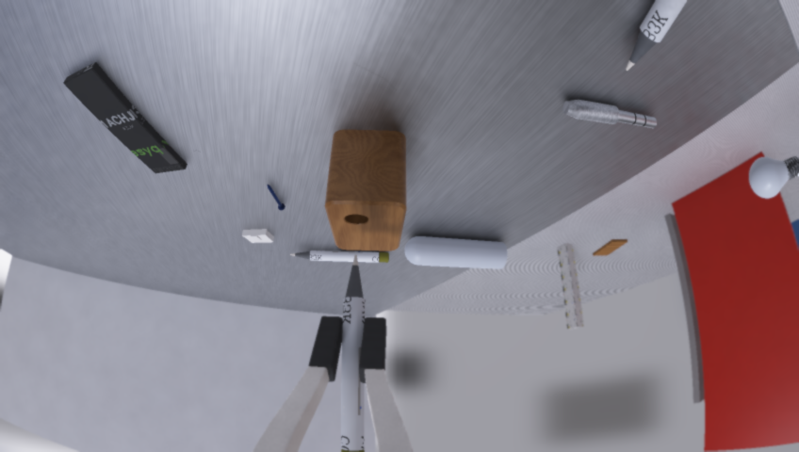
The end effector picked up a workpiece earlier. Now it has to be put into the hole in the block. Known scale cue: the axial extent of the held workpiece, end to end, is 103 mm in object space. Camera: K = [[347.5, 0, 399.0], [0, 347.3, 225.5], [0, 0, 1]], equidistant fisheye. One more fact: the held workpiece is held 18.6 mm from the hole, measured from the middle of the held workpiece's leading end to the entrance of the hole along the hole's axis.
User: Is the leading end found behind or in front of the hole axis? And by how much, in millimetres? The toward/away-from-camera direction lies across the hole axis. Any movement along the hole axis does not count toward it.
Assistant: behind, 0.8 mm

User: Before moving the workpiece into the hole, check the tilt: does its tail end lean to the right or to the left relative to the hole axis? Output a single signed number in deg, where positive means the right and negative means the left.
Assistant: 0

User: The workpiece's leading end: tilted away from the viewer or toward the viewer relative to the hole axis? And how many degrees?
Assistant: 0 deg
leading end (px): [355, 255]
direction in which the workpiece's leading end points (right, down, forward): [-0.01, -0.92, 0.40]
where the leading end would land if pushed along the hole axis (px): [357, 220]
